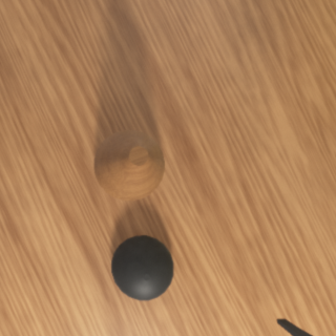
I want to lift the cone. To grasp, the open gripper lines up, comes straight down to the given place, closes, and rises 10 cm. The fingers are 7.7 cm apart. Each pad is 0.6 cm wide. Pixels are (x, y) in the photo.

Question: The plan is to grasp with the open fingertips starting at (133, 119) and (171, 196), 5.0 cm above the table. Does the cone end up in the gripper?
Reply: No.
